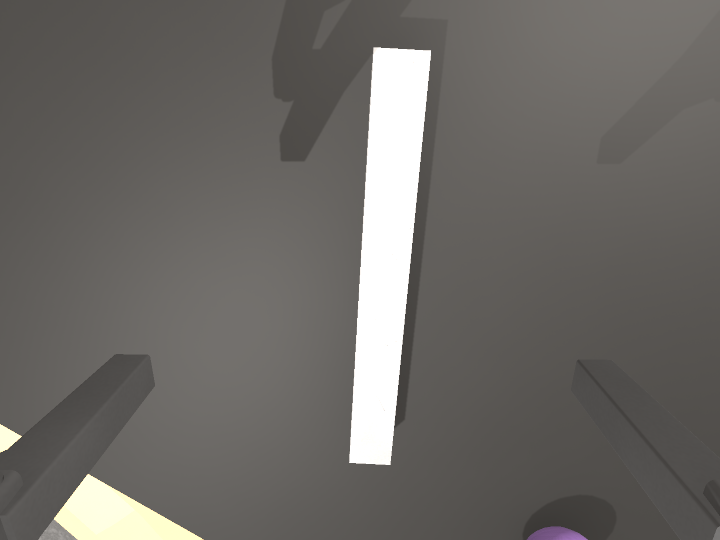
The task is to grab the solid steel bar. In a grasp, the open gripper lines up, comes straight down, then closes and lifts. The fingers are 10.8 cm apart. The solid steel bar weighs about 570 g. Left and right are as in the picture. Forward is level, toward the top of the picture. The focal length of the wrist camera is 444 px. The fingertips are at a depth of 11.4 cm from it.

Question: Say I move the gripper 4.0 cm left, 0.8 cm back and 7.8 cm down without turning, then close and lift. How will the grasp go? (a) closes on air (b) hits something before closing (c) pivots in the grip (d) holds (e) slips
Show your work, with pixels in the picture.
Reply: Open fingertips: (144, 286) and (395, 288)
Their height above the table: 1.0 cm
Way in: a finger hits the solid steel bar at (407, 288).
Answer: b

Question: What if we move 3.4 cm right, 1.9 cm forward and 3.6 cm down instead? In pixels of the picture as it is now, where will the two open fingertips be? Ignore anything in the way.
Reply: (298, 258) and (639, 262)

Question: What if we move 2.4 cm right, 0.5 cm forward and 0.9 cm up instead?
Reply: (234, 374) and (700, 379)

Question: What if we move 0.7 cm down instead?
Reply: (163, 357) and (562, 362)

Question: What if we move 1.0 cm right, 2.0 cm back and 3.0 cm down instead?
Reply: (231, 373) and (554, 377)

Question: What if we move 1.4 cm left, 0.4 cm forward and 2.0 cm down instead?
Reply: (133, 322) and (497, 326)

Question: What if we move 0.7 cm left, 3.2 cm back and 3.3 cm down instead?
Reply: (189, 395) and (496, 399)

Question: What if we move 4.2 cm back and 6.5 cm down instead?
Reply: (236, 372) and (490, 375)
